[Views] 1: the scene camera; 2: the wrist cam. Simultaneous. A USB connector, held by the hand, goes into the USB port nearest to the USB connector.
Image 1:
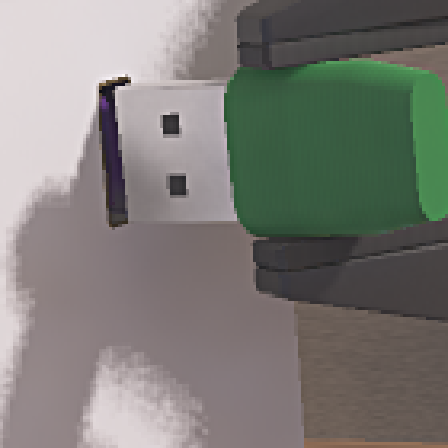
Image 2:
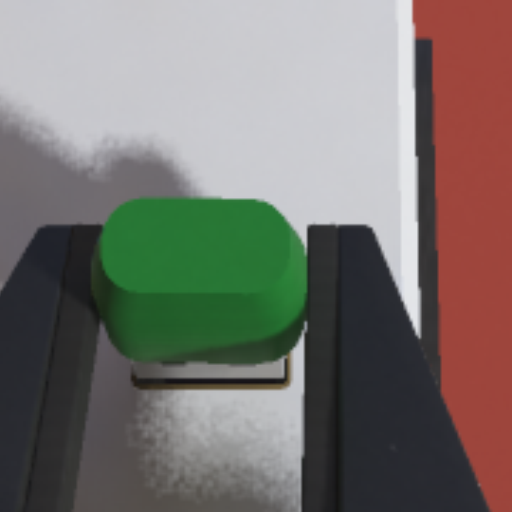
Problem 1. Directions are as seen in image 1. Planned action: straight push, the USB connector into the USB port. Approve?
Yes. It's lined up and straight, so slide it straight in.
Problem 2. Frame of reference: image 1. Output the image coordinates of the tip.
(132, 152)
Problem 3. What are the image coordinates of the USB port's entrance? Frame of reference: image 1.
(119, 151)
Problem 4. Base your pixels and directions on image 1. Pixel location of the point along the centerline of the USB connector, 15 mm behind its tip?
(279, 149)
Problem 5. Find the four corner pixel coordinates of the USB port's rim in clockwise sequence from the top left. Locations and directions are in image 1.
(99, 87), (128, 79), (139, 215), (110, 224)
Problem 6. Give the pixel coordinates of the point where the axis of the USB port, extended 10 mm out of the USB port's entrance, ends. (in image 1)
(215, 153)
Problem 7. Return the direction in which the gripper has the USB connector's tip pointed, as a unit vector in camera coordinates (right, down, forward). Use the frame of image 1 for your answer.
[-0.87, 0.01, 0.49]
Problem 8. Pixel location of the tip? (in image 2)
(211, 350)
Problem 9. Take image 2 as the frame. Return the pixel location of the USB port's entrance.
(212, 354)
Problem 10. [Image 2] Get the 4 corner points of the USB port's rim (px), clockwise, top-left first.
(139, 325), (287, 325), (286, 384), (135, 384)
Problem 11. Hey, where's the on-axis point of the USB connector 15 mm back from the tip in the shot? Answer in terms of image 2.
(204, 303)
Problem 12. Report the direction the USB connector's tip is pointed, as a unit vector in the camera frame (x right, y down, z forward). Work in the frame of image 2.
[-0.03, 0.48, 0.87]
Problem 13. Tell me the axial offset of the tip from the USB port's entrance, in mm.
1
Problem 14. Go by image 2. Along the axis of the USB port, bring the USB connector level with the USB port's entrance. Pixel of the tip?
(212, 354)
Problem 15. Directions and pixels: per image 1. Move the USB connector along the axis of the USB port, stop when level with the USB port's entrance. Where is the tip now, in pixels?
(119, 151)
